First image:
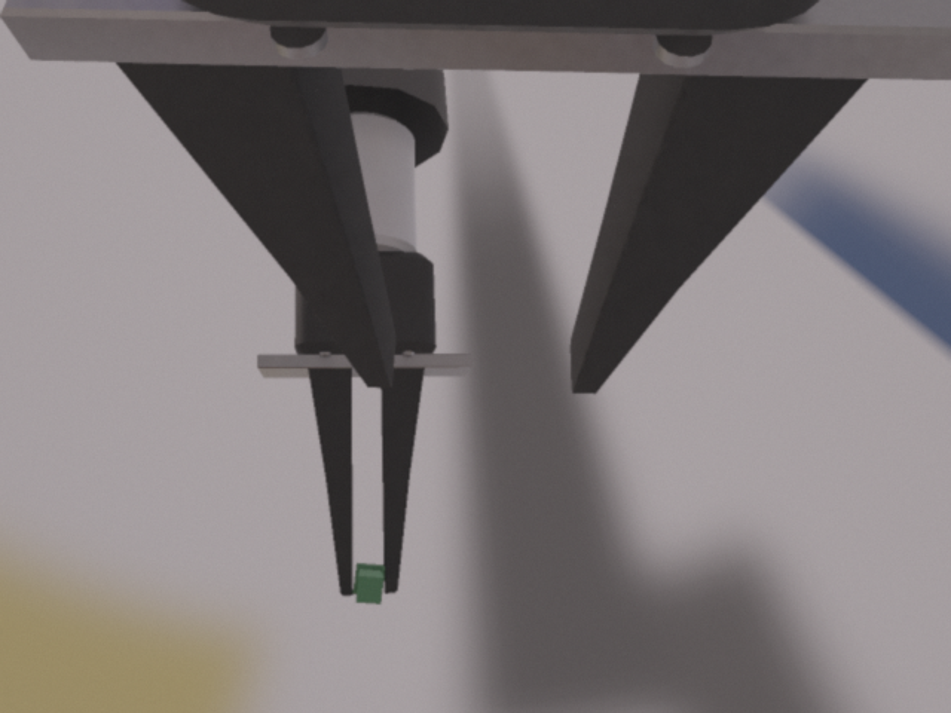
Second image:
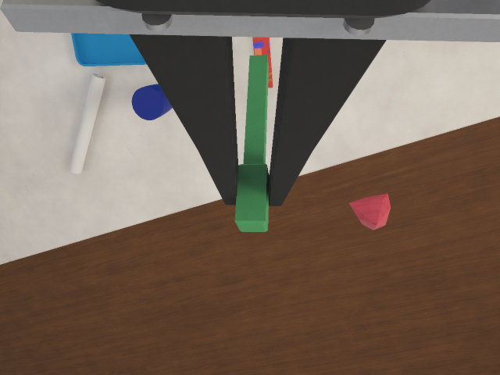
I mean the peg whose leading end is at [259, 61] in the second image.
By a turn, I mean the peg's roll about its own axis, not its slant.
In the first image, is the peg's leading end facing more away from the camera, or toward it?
toward
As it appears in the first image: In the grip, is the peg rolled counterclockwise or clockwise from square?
clockwise
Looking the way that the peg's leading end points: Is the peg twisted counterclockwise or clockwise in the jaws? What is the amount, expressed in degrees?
counterclockwise, 7°
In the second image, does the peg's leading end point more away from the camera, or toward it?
away
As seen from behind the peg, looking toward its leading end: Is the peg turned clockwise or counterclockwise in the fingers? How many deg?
counterclockwise, 7°
